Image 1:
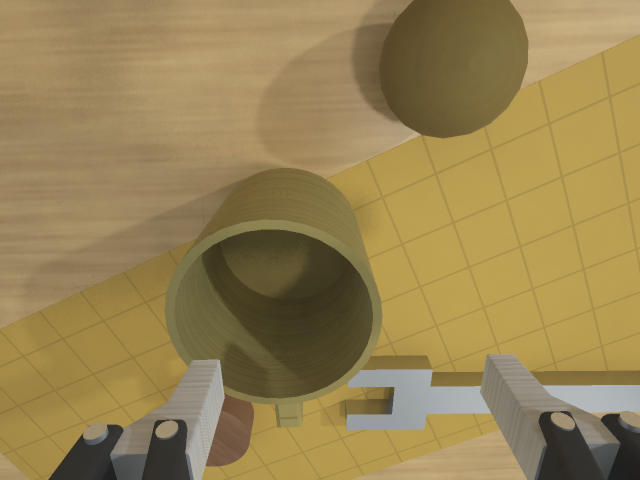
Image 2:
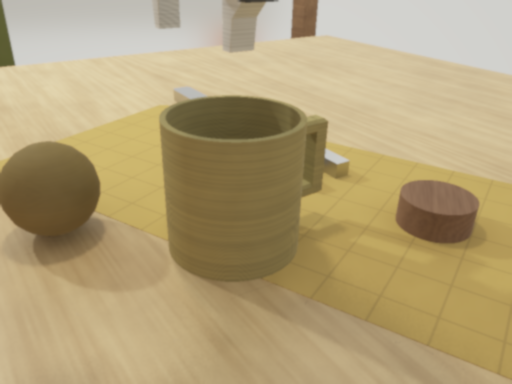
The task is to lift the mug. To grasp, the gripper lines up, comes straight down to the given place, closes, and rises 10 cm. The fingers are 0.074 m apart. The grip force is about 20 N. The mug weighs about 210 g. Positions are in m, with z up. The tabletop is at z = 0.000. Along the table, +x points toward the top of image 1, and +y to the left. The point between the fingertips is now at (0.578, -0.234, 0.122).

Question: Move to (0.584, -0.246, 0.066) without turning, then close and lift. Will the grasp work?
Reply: Yes.

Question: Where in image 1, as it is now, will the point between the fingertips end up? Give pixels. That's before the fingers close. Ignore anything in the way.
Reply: (370, 271)

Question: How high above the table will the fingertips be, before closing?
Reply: 0.066 m
